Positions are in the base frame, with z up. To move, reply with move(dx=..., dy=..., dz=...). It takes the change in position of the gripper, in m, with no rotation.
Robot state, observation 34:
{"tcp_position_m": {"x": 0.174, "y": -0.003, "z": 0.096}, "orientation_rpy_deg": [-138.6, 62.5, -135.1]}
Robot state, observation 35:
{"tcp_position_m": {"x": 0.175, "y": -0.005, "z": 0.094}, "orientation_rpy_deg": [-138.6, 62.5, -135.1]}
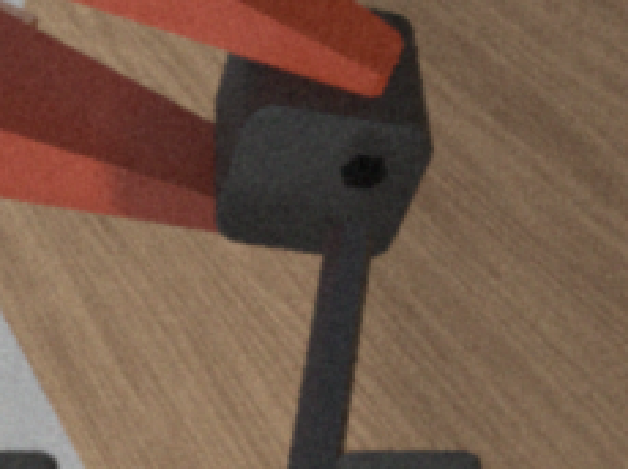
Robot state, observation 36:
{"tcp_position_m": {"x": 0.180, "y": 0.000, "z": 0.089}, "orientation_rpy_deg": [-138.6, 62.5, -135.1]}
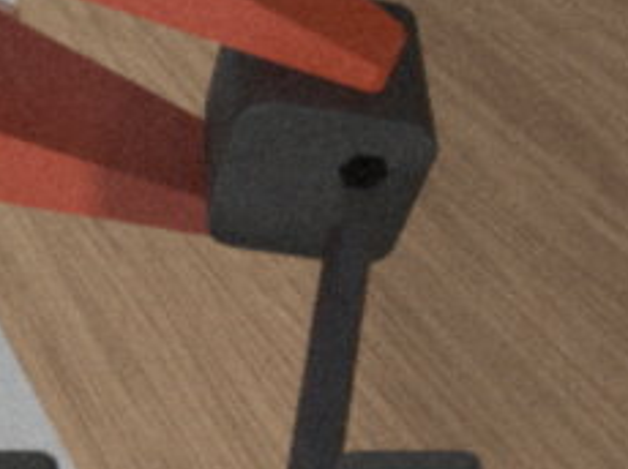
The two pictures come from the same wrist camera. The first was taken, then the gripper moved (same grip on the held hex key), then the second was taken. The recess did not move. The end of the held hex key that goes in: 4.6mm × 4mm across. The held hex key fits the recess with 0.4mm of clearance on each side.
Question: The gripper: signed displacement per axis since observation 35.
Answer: {"x": 0.005, "y": 0.005, "z": -0.005}
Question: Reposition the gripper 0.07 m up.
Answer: move(dx=0.000, dy=0.000, dz=0.070)
